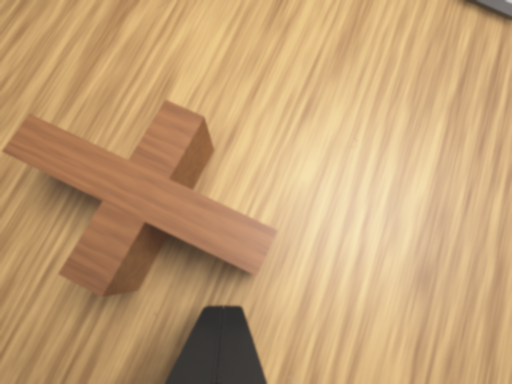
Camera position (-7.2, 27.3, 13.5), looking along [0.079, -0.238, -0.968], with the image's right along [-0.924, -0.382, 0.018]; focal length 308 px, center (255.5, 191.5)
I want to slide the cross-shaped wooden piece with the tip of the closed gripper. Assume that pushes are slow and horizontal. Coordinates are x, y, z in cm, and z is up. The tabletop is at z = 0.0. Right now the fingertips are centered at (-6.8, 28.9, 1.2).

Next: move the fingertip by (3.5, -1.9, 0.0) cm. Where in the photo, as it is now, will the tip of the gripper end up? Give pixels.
(161, 226)

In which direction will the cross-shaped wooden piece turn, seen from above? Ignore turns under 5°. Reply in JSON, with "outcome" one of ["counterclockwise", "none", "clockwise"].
{"outcome": "none"}
